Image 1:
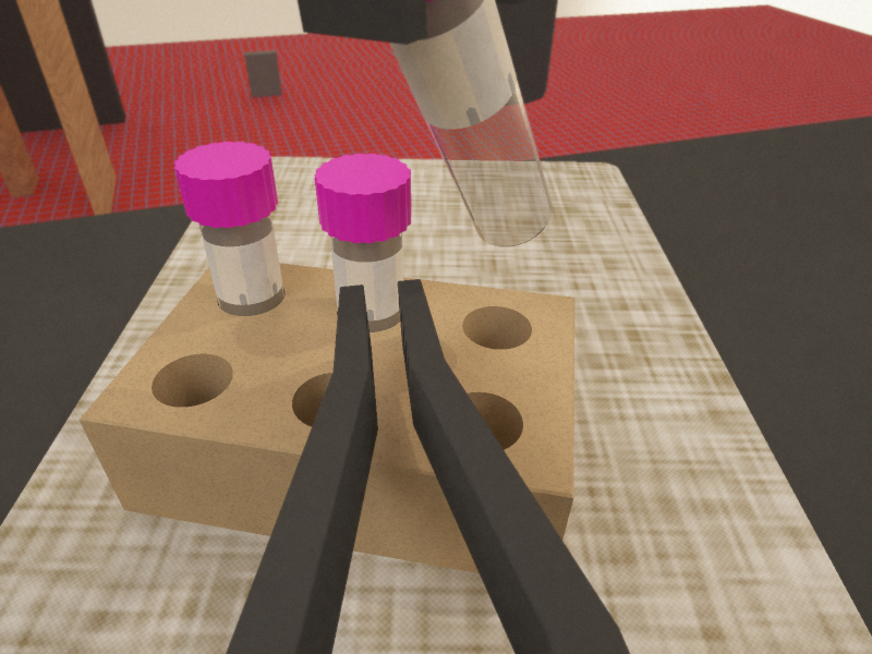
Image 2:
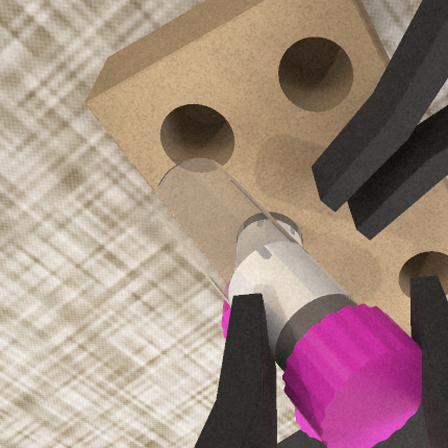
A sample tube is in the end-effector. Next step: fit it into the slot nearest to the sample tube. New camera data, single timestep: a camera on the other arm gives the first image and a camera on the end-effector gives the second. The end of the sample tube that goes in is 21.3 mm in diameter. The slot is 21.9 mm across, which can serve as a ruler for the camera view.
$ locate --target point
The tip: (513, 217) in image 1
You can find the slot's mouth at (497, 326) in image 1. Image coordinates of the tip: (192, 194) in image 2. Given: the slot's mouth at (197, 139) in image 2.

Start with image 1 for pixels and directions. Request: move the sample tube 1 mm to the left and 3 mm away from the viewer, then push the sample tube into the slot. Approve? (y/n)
No. Tilt the sample tube's back end 18° to the right and 23° away from the viewer, pivoting on its tip. Then make that move, and push it straight in.
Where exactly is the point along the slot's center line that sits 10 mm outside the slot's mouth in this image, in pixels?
(499, 301)
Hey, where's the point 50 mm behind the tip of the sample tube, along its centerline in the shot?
(456, 62)
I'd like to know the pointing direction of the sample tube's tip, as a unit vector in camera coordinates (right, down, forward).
[0.34, 0.48, 0.81]
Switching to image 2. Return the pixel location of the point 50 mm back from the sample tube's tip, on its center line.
(288, 300)
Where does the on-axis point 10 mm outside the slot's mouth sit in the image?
(195, 153)
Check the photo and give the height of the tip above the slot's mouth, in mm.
41 mm
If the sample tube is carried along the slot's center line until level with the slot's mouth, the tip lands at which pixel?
(204, 130)
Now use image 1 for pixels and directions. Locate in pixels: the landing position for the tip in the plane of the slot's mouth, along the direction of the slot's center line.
(500, 333)
